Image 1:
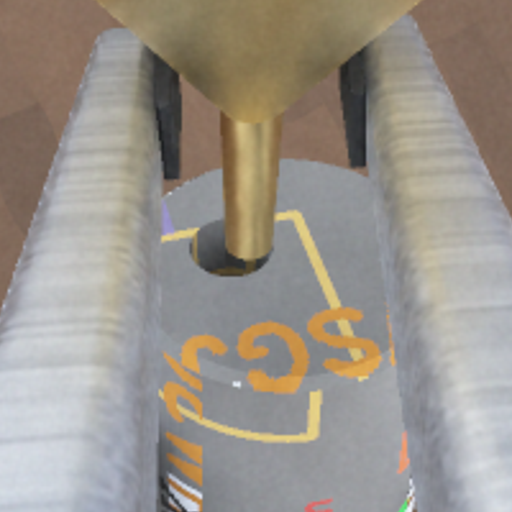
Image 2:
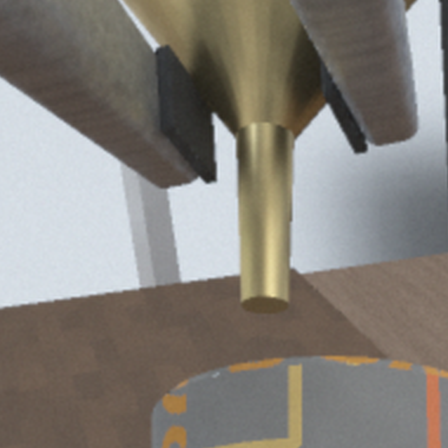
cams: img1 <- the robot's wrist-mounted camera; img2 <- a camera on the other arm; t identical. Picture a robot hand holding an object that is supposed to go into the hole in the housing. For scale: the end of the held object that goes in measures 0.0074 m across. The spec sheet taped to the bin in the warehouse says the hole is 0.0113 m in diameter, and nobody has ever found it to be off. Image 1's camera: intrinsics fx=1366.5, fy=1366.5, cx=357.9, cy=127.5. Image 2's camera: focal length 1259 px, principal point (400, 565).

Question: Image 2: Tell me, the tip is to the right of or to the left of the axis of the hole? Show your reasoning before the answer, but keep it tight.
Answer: Tip at (264, 305), hole at (278, 420)
Gap along the axis ≈ 11.4 mm
Pushed straight in, it lands at (264, 394)
Its miss has a component of 13.7 px left
Scale that way ≈ 8.0 px/mm
Offset = 13.7 / 8.0 = 1.7 mm
=> left

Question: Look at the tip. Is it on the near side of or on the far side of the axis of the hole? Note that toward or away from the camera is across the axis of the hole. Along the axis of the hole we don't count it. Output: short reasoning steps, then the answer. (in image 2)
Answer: Image 2: tip at (264, 305), hole at (278, 420)
Image 1: tip at (248, 242), hole at (231, 247)
Let g be the gap along the axis, d the offset away from image 2's camera, and s the offset to the right in image 2
s ≈ -1.7 mm
In image 2 it looks 14.1 mm out along the axis: 0.96 g - 0.28 d = 14.1
In image 1 it looks 0.5 mm out along the axis: 0.71 g + 0.66 d + 0.24 s = 0.5
Solving: g = 11.5 mm, d = -11.0 mm
=> near side

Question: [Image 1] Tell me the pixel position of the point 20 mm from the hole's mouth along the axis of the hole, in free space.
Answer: (232, 133)

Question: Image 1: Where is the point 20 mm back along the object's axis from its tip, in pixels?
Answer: (251, 117)

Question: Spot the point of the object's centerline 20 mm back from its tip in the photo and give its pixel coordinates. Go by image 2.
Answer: (265, 154)

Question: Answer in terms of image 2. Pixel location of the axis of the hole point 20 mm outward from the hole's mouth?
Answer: (278, 275)

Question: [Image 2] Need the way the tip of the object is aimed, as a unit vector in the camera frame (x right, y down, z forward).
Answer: [0.02, 0.98, -0.17]

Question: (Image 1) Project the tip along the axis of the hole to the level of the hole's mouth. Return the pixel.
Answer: (247, 306)
